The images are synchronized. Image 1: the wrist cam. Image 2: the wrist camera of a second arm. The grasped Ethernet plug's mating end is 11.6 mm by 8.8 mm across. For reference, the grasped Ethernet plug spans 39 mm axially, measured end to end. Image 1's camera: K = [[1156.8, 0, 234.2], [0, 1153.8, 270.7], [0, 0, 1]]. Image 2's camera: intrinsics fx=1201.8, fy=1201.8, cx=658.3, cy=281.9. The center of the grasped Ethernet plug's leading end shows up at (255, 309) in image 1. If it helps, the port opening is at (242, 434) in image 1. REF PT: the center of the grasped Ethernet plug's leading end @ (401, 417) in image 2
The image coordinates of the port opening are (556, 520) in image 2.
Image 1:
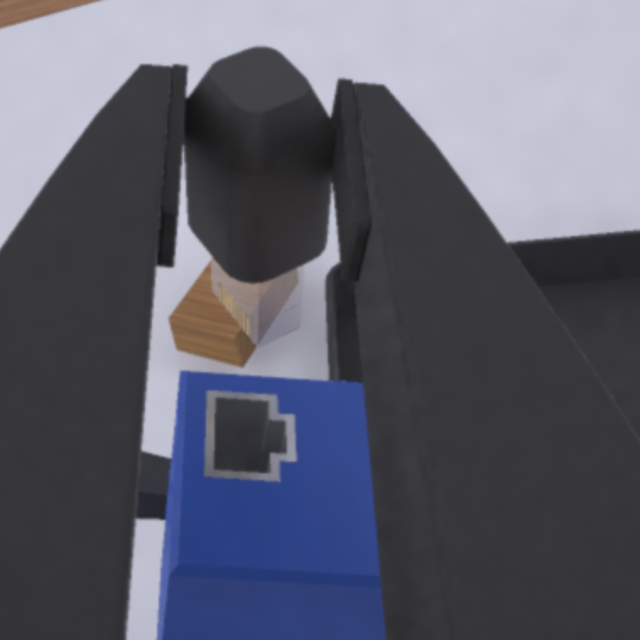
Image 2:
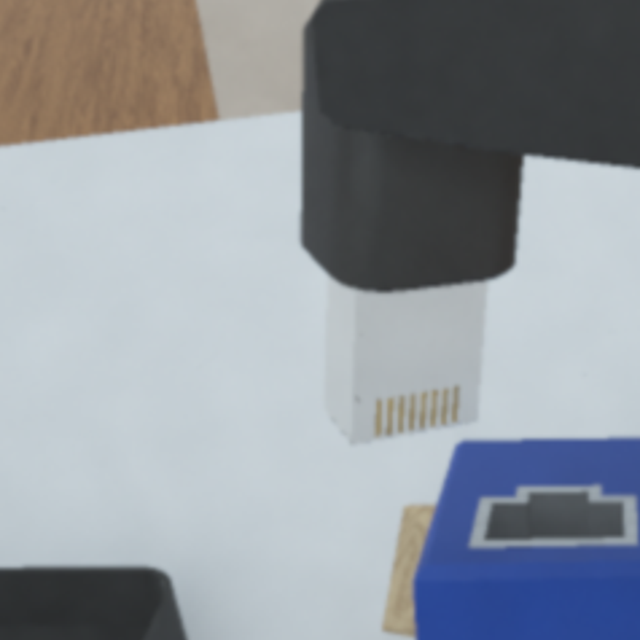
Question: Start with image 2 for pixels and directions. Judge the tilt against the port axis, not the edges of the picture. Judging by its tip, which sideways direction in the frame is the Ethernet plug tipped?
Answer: Left
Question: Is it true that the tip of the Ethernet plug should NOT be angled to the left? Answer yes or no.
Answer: yes
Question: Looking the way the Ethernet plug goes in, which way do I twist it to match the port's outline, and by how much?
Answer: Clockwise, 32°
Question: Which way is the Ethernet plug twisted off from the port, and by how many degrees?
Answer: Counterclockwise, 32°
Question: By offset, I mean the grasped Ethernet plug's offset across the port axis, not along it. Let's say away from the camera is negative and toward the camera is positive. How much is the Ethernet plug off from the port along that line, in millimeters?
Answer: -2 mm
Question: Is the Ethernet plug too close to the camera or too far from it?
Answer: Too far
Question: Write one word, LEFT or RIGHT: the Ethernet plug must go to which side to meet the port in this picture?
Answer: RIGHT
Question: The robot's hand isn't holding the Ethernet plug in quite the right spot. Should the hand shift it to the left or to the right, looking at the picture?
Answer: It should shift it to the right.
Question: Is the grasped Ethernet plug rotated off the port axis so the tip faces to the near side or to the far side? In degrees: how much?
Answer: 7° to the far side
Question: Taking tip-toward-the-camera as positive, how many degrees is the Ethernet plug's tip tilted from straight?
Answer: -7 degrees
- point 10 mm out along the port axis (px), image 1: (250, 382)
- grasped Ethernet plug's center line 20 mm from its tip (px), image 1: (257, 203)
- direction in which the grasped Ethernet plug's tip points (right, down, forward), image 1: [0.00, 0.66, 0.75]
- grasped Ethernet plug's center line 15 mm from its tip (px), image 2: (408, 258)
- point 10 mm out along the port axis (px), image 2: (553, 417)
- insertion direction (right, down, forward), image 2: [0.00, 0.96, 0.27]
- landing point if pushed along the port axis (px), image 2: (407, 519)
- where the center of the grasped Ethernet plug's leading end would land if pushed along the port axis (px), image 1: (247, 360)
